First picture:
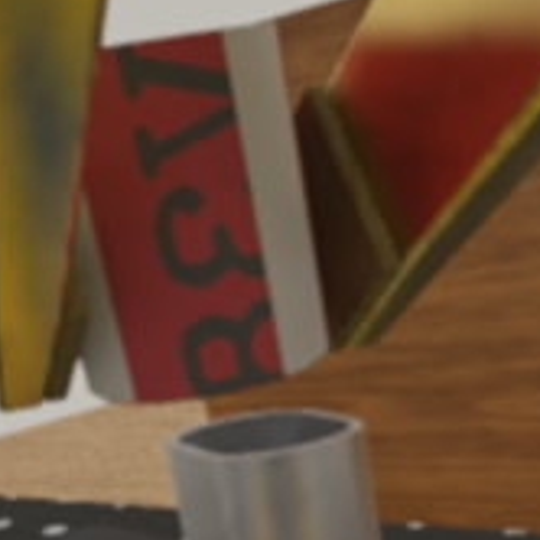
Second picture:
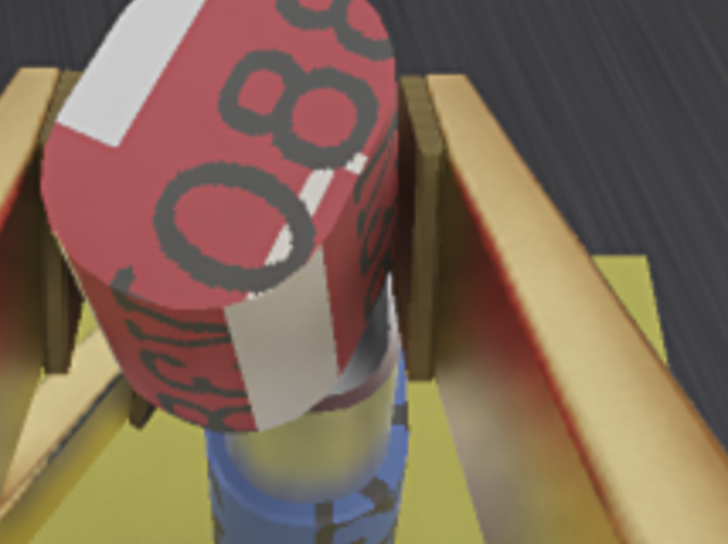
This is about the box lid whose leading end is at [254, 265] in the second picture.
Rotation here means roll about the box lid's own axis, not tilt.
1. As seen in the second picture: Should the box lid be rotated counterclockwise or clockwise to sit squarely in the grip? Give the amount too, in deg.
26° counterclockwise
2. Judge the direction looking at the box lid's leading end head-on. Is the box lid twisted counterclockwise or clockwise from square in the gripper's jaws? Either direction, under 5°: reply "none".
Counterclockwise
